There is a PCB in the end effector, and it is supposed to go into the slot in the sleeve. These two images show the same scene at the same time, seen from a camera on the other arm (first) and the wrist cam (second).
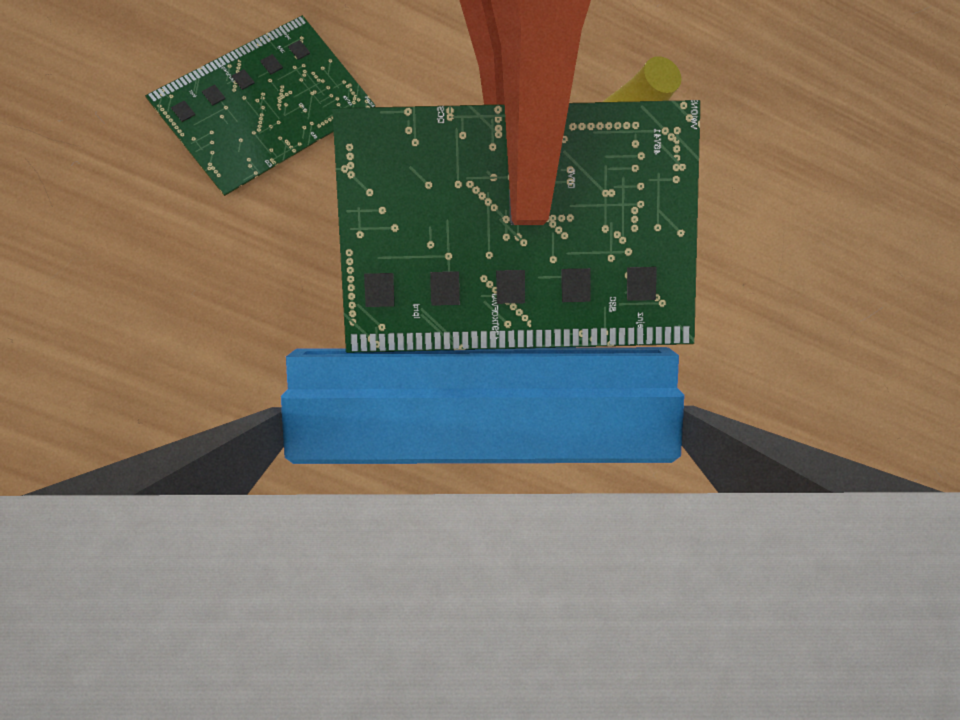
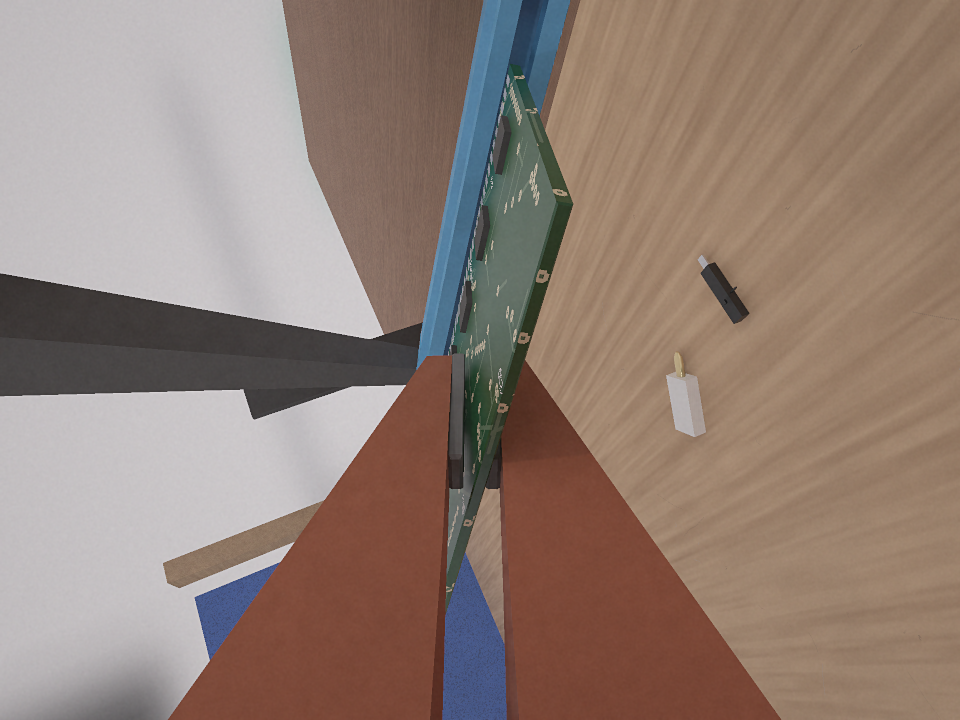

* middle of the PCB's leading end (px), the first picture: (520, 348)
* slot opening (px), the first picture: (482, 352)
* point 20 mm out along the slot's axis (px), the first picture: (482, 260)
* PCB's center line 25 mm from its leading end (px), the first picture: (518, 232)
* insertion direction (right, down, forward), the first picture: [0.00, 0.98, 0.20]
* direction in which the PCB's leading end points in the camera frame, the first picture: [0.02, 0.99, 0.16]
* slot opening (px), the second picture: (480, 236)
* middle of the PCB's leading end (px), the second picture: (468, 277)
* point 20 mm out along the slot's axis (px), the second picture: (480, 296)
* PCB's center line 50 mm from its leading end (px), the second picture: (480, 477)
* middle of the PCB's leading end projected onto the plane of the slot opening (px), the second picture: (468, 274)
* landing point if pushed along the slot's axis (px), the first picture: (520, 352)

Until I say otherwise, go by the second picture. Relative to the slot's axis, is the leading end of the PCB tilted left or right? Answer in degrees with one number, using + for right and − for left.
-2

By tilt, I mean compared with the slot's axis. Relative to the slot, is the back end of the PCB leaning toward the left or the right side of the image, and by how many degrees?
Toward the right side, 2 degrees

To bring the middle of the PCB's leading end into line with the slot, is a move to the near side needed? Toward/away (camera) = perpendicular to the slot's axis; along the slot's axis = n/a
yes

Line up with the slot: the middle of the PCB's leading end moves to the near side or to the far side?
near side

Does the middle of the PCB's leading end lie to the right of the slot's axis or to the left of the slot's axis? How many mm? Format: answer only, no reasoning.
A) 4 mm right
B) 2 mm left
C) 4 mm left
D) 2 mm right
B

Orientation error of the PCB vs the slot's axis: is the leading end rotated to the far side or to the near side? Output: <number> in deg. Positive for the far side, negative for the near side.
+1

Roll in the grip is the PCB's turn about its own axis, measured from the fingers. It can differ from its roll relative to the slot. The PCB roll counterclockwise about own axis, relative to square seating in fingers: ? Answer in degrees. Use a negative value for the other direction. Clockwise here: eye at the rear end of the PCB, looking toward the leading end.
-11

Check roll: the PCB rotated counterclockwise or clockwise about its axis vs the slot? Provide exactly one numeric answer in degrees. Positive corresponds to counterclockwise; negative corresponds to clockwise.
+1

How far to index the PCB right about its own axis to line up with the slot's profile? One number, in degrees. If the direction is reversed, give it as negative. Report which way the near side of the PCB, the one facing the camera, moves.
+1
